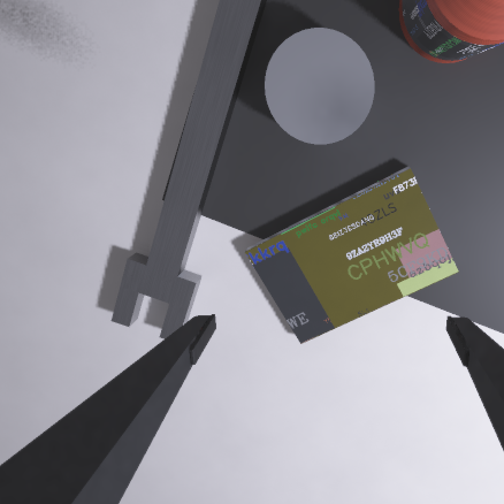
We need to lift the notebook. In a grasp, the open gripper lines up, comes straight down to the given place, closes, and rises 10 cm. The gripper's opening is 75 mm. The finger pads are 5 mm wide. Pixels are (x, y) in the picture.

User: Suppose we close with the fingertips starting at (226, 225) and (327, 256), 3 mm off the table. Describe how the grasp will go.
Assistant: A finger hits the notebook on the way in.
